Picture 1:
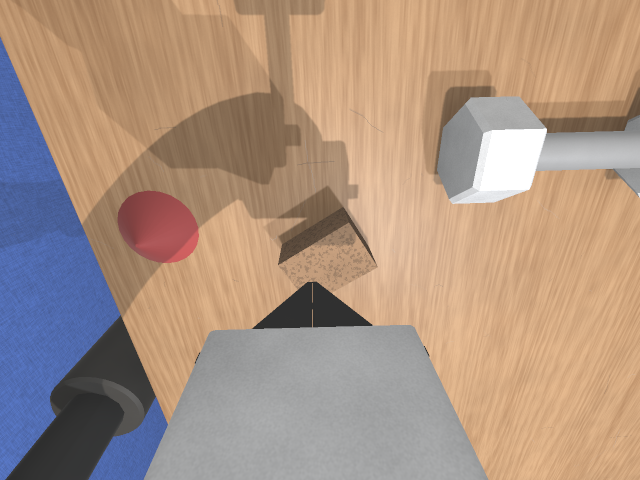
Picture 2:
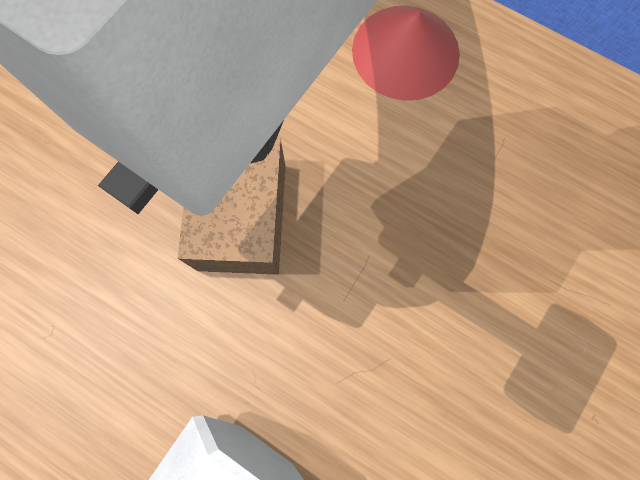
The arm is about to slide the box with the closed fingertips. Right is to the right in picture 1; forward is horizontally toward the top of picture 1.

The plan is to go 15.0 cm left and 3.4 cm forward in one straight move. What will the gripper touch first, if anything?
Nothing
